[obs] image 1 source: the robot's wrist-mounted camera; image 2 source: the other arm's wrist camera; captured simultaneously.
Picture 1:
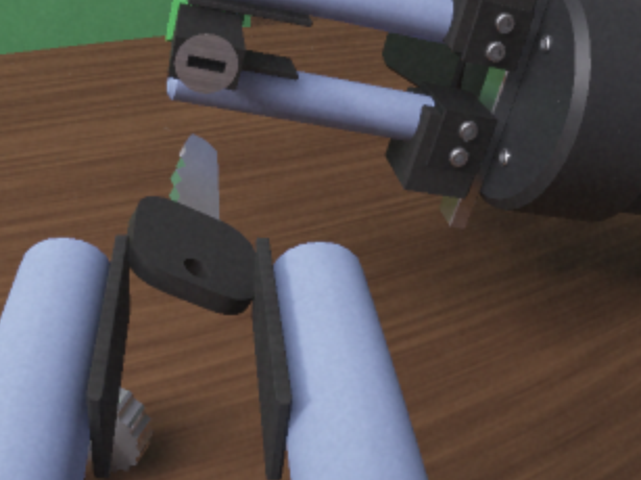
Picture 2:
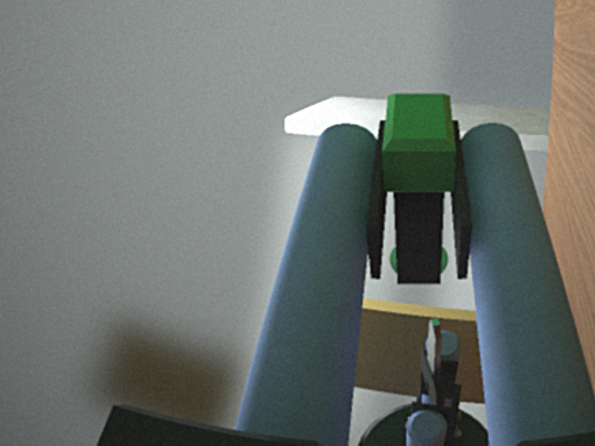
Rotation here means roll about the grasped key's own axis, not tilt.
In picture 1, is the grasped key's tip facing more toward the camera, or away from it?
Away
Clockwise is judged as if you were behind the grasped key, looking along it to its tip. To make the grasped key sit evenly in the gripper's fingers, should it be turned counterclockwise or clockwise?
Counterclockwise
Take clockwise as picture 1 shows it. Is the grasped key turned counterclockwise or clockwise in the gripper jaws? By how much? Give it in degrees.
Clockwise, 25 degrees
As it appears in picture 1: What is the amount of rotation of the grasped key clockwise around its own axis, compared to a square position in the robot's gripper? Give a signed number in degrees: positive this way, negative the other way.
+25
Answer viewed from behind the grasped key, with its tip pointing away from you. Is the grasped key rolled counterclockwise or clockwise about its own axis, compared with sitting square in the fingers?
Clockwise
